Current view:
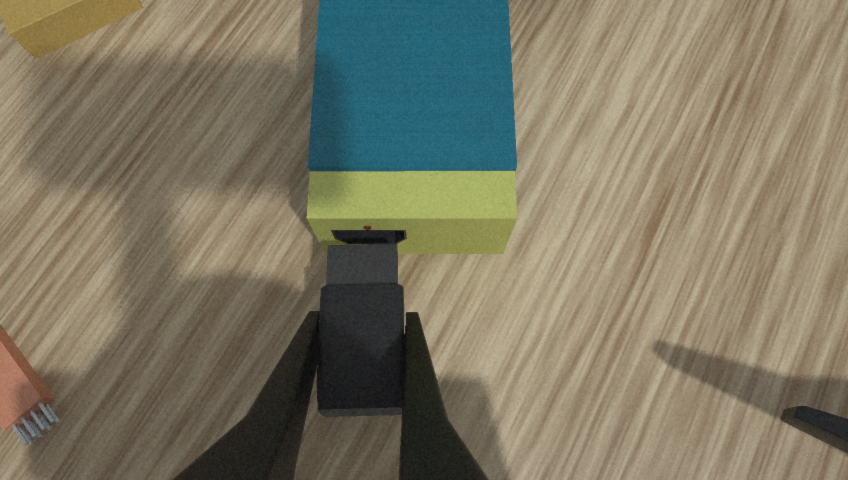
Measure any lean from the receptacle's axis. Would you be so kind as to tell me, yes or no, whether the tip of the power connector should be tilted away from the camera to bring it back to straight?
No
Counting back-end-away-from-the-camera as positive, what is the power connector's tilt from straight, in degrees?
-5 degrees
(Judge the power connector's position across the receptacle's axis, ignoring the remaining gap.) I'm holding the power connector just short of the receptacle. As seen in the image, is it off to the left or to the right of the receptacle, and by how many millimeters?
To the left, 2 mm
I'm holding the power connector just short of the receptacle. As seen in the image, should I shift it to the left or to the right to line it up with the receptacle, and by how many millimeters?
To the right, 2 mm
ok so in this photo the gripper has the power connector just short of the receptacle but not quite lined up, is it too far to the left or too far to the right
too far to the left
